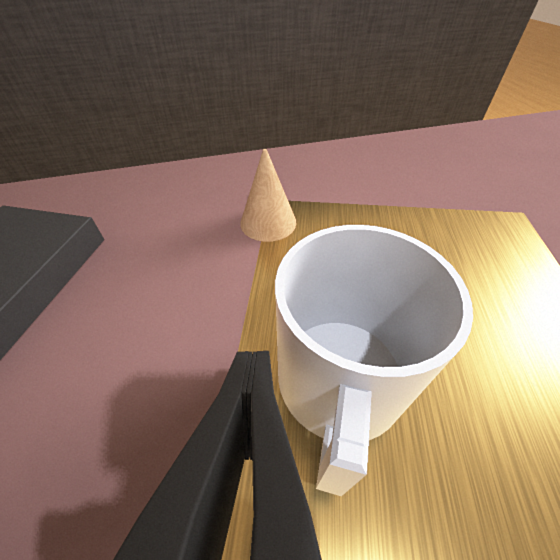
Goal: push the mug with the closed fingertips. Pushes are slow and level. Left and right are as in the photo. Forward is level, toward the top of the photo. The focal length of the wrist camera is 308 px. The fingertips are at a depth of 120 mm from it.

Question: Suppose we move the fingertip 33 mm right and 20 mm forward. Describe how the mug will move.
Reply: It slides along with almost no turn.

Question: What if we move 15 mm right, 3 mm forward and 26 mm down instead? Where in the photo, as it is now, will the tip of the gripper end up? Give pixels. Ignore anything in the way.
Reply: (291, 394)

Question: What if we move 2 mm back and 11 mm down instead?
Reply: (256, 395)

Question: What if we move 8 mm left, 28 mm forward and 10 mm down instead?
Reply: (242, 331)

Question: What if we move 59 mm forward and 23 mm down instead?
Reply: (262, 296)

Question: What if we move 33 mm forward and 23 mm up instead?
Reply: (254, 276)

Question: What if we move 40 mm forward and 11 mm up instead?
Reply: (257, 282)

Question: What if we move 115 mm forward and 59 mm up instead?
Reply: (258, 102)
